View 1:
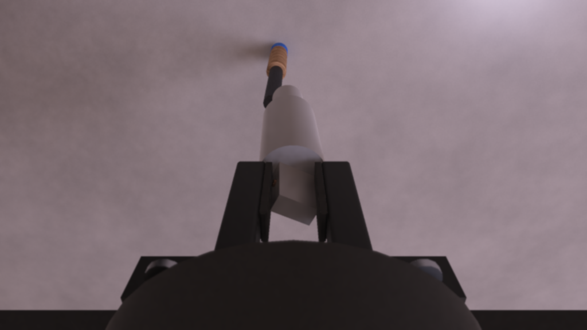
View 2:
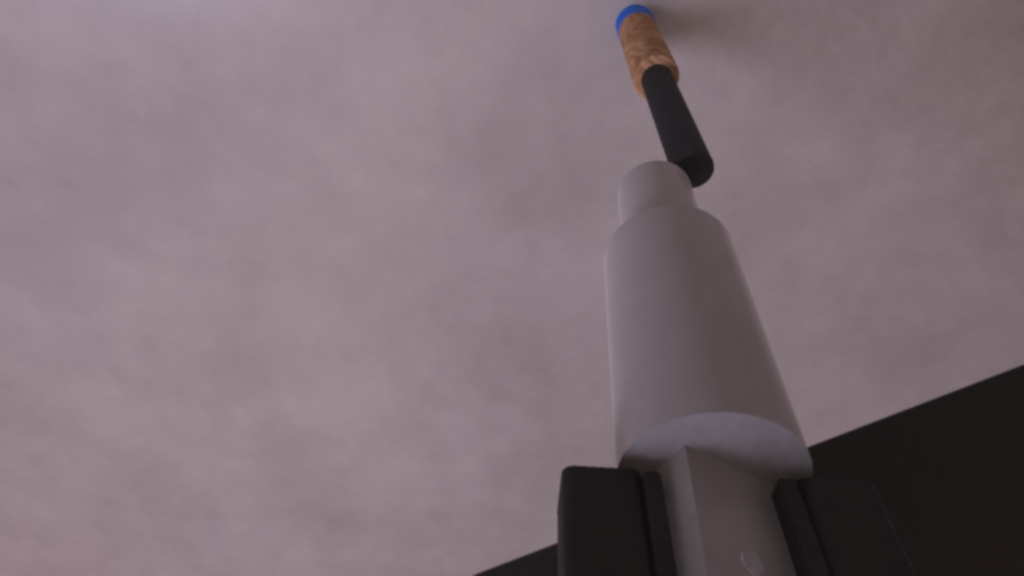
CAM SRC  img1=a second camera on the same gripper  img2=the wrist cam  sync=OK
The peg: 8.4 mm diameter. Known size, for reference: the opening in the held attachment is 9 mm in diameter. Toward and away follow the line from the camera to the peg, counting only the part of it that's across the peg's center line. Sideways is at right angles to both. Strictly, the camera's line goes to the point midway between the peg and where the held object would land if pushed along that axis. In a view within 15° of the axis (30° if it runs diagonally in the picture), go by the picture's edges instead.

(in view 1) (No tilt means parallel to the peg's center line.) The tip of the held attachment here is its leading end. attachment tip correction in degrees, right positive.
2
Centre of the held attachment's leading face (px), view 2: (654, 193)
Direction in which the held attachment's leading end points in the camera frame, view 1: [-0.04, -0.50, 0.87]
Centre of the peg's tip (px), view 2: (693, 170)
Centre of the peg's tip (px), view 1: (271, 103)
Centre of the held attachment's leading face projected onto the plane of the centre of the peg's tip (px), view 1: (287, 96)

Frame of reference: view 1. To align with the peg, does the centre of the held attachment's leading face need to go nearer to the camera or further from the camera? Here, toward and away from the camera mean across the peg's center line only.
Further
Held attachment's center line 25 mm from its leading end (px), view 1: (288, 120)
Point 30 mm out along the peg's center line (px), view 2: (726, 252)
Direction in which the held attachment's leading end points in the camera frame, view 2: [0.08, -0.58, 0.81]
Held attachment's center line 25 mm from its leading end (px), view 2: (668, 262)
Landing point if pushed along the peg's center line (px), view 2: (651, 184)
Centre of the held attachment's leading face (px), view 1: (287, 99)
